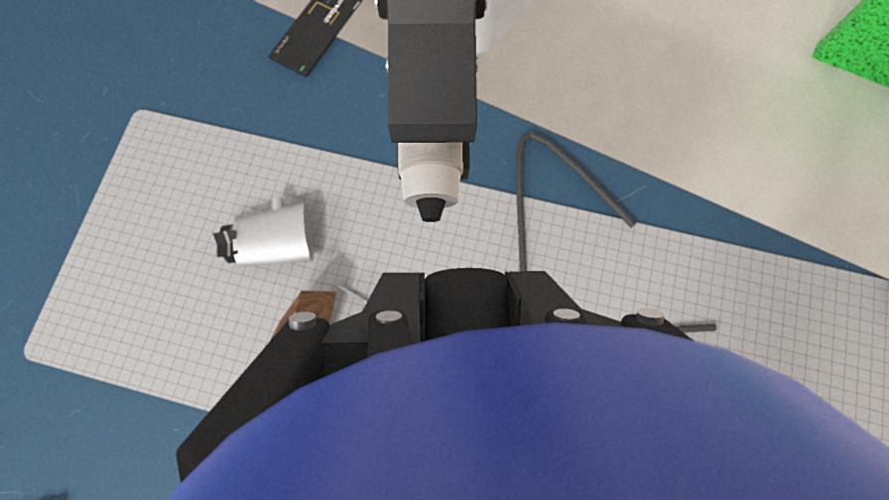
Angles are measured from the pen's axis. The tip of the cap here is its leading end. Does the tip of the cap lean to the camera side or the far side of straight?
It leans to the far side, by 6.3°.
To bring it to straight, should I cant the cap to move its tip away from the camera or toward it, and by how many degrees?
Tip toward the camera, 6.3°
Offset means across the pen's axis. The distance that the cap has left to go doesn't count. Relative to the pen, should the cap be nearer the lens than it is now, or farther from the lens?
Farther
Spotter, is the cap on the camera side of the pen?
Yes
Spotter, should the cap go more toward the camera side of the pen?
No
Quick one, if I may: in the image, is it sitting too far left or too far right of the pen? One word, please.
right
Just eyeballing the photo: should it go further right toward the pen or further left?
It should go further left.
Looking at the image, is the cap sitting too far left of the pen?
No
